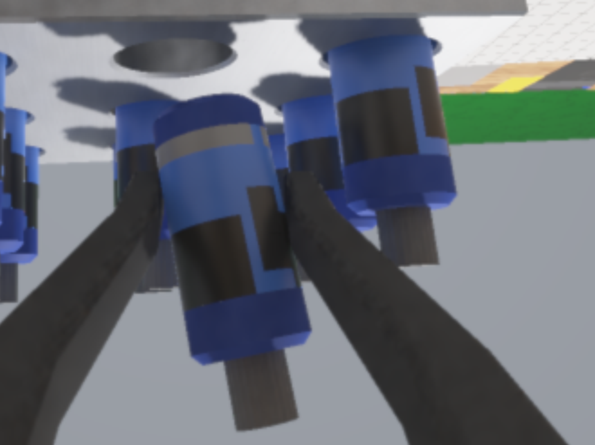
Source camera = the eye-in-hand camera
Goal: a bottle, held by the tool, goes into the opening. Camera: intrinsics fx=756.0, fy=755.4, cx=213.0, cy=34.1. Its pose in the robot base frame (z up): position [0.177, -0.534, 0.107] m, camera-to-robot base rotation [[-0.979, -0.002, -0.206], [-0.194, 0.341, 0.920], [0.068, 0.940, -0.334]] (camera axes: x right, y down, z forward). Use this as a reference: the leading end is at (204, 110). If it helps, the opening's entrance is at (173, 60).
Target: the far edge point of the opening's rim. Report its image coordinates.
(175, 77)
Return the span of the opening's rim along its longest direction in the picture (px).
120
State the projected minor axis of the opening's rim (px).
37
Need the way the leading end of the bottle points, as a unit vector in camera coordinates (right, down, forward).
[-0.19, -0.90, 0.39]
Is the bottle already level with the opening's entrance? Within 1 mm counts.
No
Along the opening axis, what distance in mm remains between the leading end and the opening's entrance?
12.6 mm
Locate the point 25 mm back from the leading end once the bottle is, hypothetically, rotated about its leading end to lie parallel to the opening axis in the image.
(212, 228)
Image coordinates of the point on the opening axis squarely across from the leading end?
(176, 114)
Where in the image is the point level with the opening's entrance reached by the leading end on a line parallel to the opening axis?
(201, 54)
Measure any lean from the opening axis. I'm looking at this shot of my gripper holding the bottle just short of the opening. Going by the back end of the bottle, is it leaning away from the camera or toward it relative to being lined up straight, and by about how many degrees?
Toward the camera, 4°
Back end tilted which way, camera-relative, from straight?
Toward the camera.
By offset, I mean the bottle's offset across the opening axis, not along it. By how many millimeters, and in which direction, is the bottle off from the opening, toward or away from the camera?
2.8 mm toward the camera
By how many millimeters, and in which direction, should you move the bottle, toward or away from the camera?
2.8 mm away from the camera
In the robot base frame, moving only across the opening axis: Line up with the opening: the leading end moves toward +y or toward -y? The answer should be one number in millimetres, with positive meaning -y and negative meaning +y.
-3.8
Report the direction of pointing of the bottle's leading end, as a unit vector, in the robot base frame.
[0.11, 0.09, -0.99]
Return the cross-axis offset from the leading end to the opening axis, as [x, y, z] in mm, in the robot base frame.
[5.6, 3.8, 0.0]
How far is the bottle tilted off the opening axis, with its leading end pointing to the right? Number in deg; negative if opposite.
-7
